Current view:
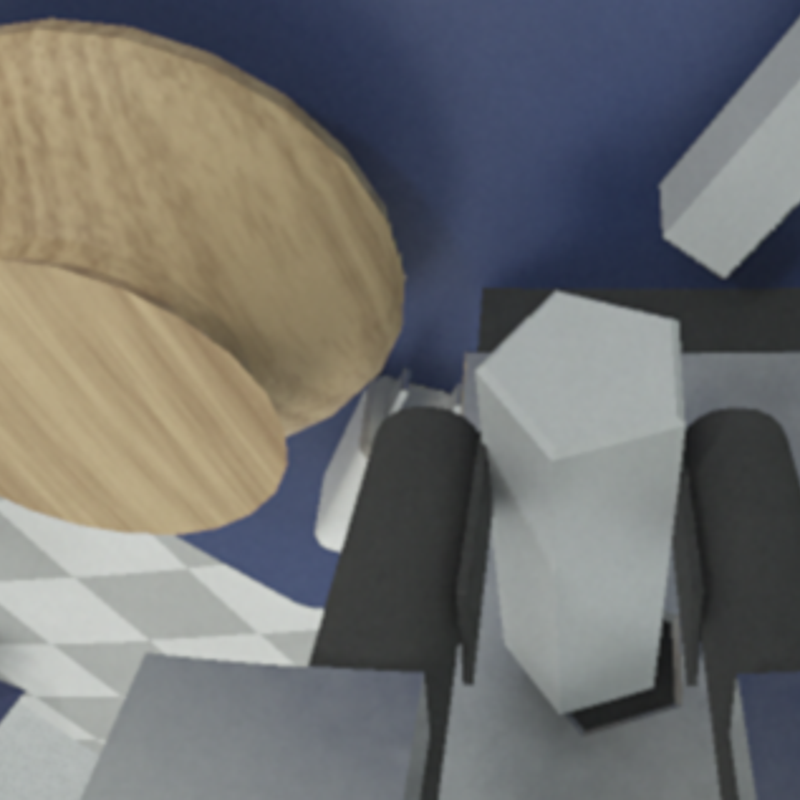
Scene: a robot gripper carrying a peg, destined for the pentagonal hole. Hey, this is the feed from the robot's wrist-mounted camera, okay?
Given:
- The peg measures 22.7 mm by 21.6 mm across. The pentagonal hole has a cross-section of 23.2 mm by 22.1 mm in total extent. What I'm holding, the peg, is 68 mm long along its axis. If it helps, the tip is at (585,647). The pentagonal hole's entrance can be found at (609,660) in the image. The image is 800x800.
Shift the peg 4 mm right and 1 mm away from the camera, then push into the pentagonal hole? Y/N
Yes. It's already straight, so go ahead.

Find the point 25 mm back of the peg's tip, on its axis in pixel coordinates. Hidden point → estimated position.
(586,567)

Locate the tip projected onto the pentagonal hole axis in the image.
(610,643)

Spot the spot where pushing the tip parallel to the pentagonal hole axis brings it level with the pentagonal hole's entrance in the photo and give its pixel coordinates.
(585,664)

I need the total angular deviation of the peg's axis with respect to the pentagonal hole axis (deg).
0
